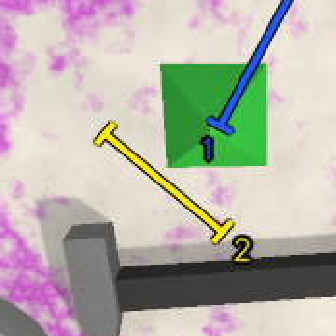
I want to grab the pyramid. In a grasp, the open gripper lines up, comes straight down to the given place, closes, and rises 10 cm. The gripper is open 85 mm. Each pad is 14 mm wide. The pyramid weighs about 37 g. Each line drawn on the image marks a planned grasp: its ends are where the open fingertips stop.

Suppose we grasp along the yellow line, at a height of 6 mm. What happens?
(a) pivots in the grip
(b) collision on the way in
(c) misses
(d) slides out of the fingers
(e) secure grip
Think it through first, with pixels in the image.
Open fingertips: [105, 133] and [222, 231]
Way in: clear.
Between the pads: nothing. They close 6 mm short of it.
Answer: c
